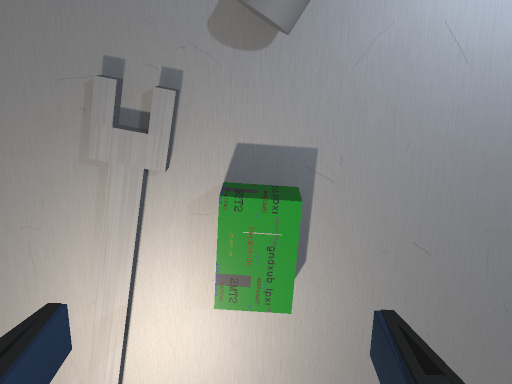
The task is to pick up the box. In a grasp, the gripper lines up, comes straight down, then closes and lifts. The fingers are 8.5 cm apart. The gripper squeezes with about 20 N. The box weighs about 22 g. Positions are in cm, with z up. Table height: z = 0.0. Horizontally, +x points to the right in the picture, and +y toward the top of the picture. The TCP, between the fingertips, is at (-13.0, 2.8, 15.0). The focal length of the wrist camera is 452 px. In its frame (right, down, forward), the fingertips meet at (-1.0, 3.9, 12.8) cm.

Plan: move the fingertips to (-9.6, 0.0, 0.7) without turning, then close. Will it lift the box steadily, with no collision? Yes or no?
No

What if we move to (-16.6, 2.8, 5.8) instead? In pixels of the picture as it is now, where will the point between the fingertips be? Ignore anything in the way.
(162, 218)

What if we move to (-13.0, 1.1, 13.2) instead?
(226, 343)
